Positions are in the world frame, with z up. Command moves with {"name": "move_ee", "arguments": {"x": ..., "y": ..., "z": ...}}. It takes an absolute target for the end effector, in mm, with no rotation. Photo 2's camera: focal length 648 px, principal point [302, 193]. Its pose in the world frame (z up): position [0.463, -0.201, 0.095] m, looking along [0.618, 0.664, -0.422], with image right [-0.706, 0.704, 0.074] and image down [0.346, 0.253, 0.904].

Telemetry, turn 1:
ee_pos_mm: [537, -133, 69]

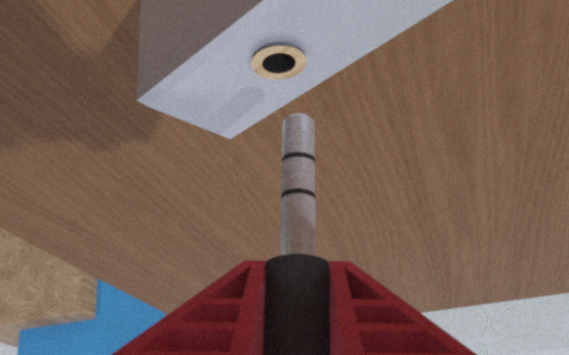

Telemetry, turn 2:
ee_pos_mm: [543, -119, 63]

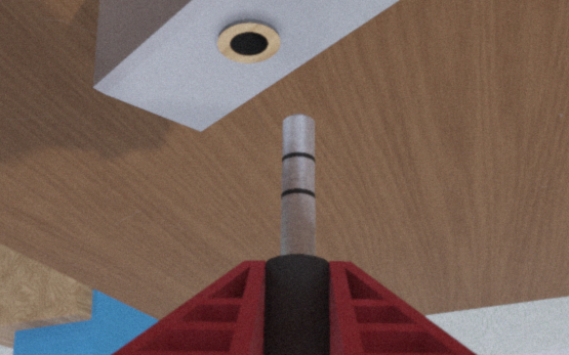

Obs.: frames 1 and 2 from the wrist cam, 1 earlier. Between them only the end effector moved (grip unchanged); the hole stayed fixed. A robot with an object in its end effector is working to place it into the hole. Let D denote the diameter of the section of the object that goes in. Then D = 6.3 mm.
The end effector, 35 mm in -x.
{"name": "move_ee", "arguments": {"x": 508, "y": -119, "z": 63}}

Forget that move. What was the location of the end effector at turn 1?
[537, -133, 69]
